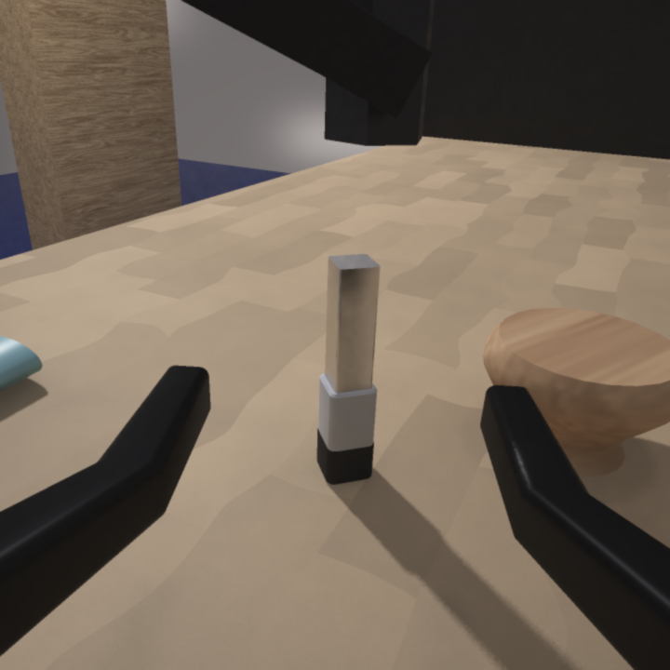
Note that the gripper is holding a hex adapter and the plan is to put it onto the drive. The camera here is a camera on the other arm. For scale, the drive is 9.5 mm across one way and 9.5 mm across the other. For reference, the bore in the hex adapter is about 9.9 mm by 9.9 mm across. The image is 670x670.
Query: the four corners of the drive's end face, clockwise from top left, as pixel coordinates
[327, 256], [366, 253], [381, 266], [339, 269]
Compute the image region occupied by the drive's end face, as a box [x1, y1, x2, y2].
[327, 253, 381, 269]
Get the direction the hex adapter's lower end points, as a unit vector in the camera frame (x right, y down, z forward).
[-0.03, 0.90, 0.43]
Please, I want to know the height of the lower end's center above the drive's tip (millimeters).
25.3 mm
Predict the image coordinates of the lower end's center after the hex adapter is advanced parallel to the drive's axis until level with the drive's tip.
[367, 250]
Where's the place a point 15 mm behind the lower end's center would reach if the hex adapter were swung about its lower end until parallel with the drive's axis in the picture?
[378, 64]
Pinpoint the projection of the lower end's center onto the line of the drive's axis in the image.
[359, 144]
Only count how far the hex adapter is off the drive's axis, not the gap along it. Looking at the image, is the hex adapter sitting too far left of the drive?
No
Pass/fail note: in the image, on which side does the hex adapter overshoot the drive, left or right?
Right
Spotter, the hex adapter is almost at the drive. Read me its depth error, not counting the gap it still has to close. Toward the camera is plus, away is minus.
-8.8 mm
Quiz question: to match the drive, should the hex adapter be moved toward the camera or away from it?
Toward it
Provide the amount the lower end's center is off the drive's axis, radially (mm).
9.4 mm
